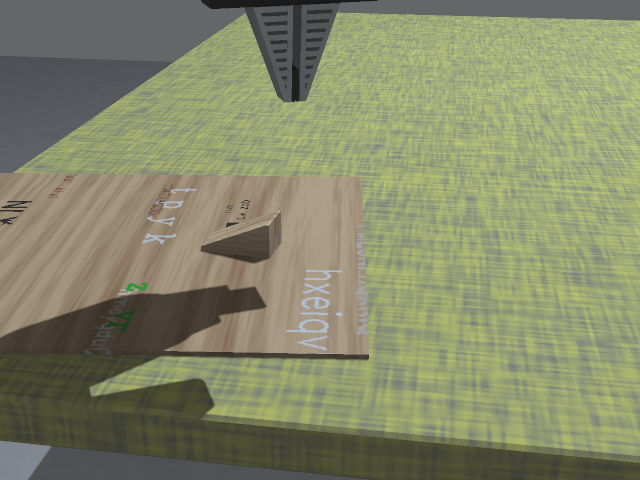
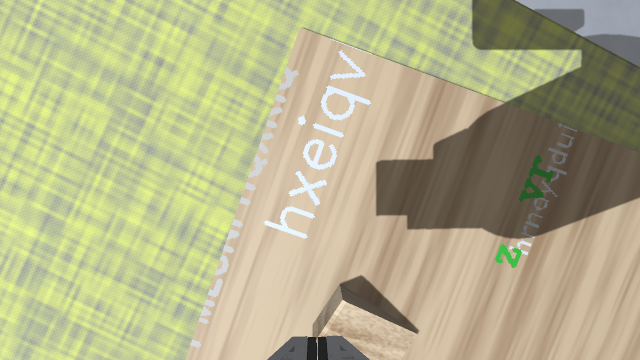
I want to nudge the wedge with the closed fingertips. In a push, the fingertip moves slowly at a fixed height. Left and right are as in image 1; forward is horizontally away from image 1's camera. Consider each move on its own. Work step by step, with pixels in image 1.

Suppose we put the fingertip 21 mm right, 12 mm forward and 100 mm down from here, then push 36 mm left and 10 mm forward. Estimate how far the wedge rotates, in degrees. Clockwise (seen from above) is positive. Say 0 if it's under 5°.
Center of mass: (250, 236)
Path: (327, 249) to (271, 243)
The line of the push goes through the center of mass.
That leaves almost no lever to turn it.
Answer: 0

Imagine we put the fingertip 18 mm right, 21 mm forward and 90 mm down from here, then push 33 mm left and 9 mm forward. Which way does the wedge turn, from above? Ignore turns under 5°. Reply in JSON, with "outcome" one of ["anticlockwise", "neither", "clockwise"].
Center of mass: (250, 236)
Path: (323, 230) to (271, 224)
Looking along the push, its line passes 8 mm right of the center of mass.
Pushing on the right turns it counterclockwise.
Answer: {"outcome": "anticlockwise"}

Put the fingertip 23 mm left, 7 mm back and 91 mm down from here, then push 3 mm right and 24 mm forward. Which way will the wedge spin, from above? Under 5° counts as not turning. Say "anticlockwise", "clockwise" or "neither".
Center of mass: (250, 236)
Path: (254, 251) to (262, 235)
Looking along the push, its line passes 10 mm right of the center of mass.
Pushing on the right turns it counterclockwise.
Answer: anticlockwise
